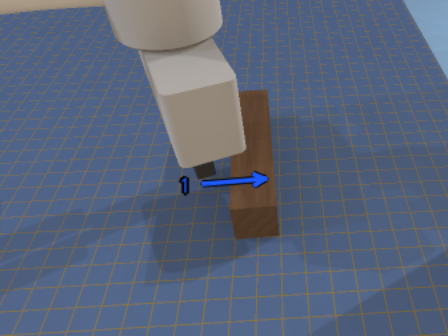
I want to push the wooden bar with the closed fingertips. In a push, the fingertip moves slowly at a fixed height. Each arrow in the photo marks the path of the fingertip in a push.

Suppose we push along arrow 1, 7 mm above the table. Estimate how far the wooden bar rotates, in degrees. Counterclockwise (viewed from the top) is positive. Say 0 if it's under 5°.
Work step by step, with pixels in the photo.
The push goes from (203, 183) to (265, 178).
In the photo, it goes mostly right.
The center of mass is at (253, 155). Projected to the push's height, it's at (254, 163).
The push's line passes below the center of mass.
Pushing right, below the center of mass, turns it counterclockwise.
Answer: 25
